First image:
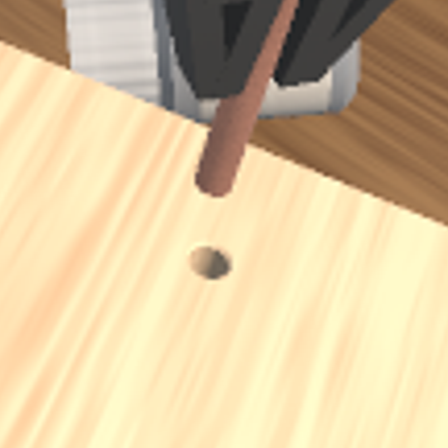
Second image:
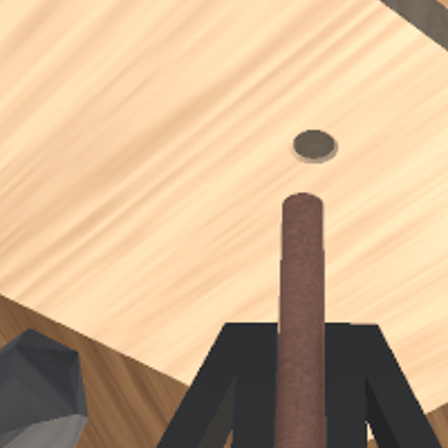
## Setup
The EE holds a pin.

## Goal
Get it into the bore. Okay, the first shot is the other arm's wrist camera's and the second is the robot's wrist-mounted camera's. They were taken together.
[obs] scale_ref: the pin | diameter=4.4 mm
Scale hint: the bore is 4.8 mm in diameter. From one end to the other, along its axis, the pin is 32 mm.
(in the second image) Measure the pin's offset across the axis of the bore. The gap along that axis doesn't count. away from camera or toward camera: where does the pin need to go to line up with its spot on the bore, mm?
away from camera, 3 mm
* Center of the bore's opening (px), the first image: [209, 260]
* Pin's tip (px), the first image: [213, 182]
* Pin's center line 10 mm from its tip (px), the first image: [234, 118]
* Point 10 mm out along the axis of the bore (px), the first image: [229, 205]
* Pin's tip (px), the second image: [303, 206]
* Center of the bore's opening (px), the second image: [313, 147]
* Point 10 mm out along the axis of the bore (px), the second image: [313, 214]
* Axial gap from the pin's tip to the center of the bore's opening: 11 mm
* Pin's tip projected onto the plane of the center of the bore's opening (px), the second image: [303, 130]
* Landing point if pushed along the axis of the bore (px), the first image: [191, 244]
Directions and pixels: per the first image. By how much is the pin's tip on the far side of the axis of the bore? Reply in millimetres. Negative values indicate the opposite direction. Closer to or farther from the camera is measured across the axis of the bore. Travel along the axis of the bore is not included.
1
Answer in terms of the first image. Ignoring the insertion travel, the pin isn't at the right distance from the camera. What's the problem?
It's too far from the camera.
